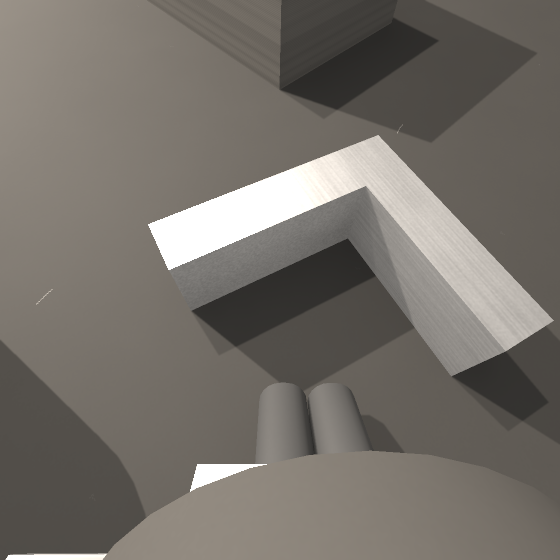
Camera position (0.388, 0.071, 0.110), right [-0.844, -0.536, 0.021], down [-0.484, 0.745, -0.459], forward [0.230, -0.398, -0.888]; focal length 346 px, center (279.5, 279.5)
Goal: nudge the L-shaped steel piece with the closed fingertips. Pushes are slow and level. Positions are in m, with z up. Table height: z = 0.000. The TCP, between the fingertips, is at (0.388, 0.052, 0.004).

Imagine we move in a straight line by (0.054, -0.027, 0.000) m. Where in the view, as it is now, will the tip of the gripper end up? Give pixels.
(215, 247)

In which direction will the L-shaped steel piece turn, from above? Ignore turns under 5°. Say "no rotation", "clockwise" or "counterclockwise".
clockwise

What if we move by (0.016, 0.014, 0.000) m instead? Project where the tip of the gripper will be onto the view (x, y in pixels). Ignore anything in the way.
(234, 409)

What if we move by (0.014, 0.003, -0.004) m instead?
(260, 381)

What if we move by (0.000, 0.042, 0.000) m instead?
(218, 551)
